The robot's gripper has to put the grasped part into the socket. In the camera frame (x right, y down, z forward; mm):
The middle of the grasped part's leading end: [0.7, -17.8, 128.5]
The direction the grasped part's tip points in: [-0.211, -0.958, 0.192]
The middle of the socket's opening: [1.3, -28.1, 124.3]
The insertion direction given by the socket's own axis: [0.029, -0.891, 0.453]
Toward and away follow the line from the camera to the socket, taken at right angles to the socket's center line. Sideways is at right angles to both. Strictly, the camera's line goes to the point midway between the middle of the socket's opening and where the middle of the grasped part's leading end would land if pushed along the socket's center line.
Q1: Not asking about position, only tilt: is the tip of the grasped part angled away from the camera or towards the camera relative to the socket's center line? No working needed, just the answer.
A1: towards

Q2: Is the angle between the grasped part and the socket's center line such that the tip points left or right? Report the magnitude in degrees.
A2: left, 14°

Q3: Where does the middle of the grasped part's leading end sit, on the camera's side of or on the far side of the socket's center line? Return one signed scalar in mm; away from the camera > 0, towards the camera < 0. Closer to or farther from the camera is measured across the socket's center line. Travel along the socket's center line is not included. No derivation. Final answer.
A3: 8.4

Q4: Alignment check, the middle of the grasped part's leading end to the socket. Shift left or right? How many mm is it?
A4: right, 0.3 mm
